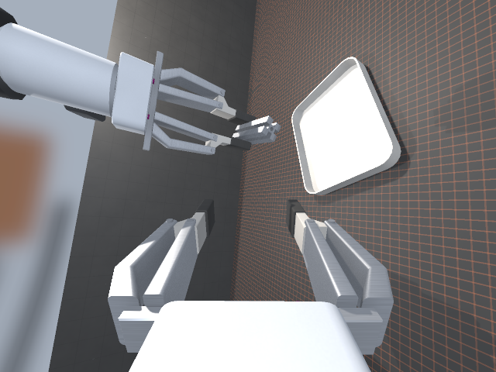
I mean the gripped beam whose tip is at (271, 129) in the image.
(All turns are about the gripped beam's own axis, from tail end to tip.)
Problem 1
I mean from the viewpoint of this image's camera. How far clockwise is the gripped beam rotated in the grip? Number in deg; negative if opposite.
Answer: 17
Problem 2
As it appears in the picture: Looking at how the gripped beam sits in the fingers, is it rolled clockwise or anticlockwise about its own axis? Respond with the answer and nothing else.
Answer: clockwise
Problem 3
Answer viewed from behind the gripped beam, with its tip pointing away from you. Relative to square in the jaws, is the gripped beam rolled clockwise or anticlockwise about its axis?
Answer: anticlockwise
